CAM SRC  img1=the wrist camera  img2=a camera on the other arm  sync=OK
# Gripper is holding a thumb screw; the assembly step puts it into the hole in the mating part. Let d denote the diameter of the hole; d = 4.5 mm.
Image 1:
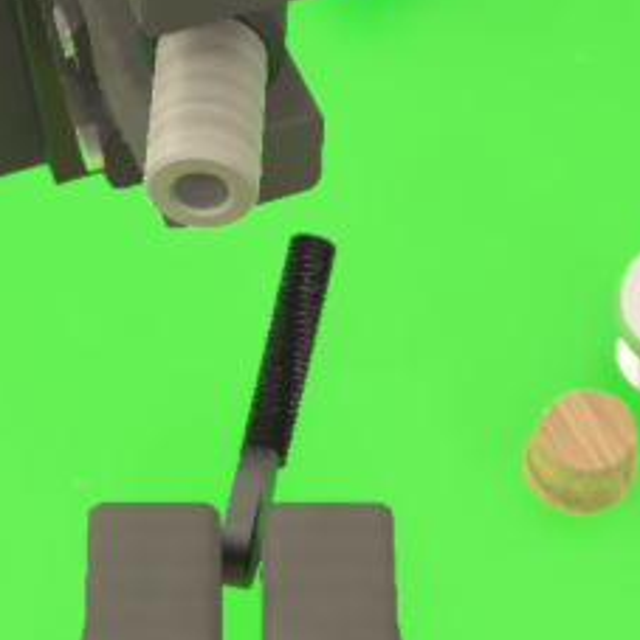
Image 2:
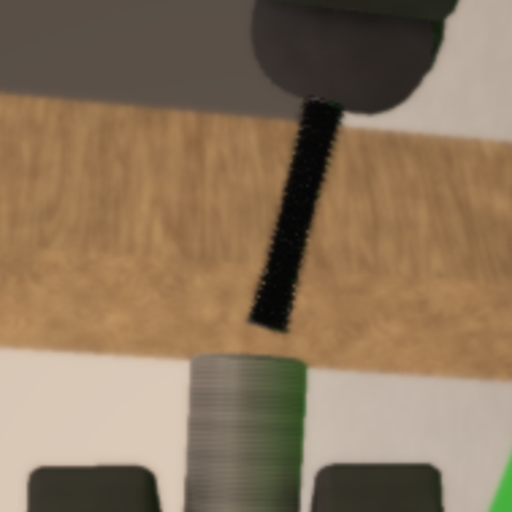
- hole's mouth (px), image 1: [201, 194]
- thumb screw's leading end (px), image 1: [313, 243]
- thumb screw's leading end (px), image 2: [267, 327]
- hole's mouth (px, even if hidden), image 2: [249, 357]
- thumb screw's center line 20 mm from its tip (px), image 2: [331, 78]
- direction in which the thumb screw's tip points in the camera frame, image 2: [-0.26, 0.93, 0.28]
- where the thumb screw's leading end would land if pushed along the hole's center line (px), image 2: [265, 365]
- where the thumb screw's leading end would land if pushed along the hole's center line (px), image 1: [315, 211]
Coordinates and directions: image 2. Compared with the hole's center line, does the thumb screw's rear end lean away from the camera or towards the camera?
towards
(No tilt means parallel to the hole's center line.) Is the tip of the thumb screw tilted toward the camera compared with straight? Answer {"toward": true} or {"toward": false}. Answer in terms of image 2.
{"toward": false}
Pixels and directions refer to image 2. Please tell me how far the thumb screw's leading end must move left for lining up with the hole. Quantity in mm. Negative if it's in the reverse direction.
1.3
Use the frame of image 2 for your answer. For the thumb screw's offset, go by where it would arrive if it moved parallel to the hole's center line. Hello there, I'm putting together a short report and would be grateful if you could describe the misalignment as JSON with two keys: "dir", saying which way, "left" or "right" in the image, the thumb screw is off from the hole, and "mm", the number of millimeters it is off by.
{"dir": "right", "mm": 1.3}
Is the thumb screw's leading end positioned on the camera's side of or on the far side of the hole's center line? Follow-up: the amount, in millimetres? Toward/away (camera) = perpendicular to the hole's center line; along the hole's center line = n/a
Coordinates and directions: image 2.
far side, 9.0 mm
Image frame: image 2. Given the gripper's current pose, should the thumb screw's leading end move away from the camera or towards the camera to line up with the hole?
towards
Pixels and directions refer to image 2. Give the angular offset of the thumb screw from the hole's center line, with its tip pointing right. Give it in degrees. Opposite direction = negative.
-12
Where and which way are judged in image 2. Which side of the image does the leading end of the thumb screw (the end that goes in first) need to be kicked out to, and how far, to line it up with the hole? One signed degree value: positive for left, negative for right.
-12°
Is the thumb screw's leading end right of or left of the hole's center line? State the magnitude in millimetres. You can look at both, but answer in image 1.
right, 9.0 mm
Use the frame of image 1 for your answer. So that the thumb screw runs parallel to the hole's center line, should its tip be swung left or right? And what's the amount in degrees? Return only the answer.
left, 10°
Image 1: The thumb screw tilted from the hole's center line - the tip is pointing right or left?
right
